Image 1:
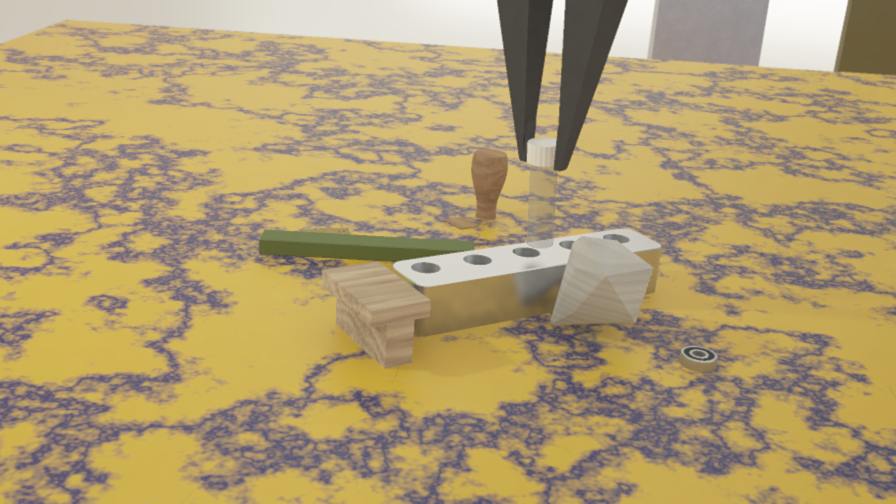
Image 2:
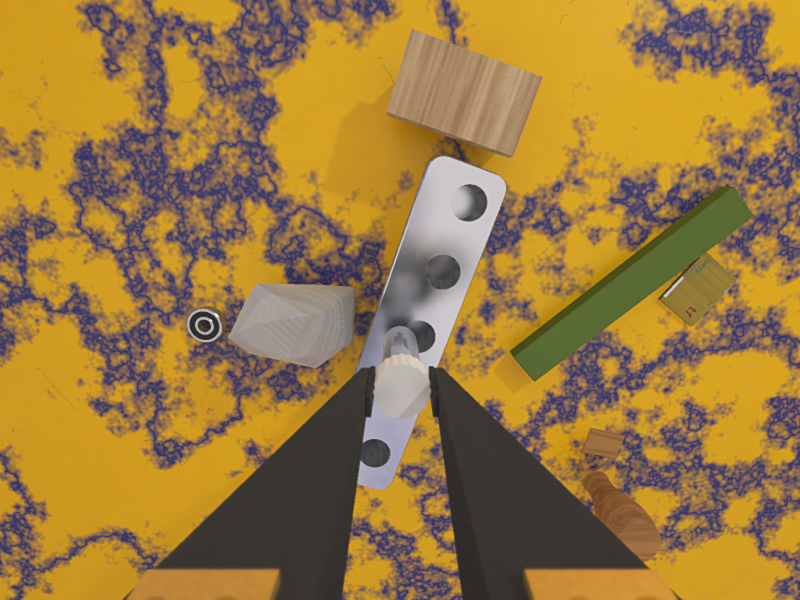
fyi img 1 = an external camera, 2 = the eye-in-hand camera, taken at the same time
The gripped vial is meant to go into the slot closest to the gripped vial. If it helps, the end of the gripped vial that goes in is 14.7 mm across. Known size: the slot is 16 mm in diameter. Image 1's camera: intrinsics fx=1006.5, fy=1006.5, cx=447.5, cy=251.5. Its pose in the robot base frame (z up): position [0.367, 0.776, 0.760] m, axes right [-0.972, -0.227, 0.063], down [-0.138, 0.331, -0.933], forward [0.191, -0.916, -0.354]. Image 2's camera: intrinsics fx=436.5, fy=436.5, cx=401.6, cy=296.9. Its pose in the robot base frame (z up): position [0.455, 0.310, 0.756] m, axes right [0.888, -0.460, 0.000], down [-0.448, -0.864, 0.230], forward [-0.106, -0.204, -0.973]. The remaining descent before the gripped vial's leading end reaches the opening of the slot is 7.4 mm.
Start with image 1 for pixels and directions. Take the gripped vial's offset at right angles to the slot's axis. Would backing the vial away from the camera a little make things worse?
No
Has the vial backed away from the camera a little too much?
No
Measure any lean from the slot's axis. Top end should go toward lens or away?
away
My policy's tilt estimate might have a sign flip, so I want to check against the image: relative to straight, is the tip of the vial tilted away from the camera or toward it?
The tip is tilted away from the camera.
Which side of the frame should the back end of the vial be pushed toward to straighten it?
Right
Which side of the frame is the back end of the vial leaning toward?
Left
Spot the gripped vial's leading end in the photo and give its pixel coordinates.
[539, 244]
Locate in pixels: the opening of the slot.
[526, 252]
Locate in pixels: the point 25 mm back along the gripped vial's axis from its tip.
[542, 201]
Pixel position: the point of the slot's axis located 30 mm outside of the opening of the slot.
[531, 201]
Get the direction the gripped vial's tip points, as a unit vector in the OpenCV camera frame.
[-0.01, 0.92, 0.39]
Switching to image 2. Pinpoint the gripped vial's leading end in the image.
[400, 341]
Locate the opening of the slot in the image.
[418, 336]
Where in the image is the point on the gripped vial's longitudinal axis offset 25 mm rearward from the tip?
[400, 358]
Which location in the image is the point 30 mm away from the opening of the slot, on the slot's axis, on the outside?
[421, 360]
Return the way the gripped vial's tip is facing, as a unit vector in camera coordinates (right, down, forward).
[-0.02, -0.17, 0.98]
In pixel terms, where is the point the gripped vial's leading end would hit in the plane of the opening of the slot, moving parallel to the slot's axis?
[400, 336]
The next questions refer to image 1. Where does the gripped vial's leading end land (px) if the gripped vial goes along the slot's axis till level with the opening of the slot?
[538, 256]
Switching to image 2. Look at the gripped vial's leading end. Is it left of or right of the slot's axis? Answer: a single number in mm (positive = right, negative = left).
-9
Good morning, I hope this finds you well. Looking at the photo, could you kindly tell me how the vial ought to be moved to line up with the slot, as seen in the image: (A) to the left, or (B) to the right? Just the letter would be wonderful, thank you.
B
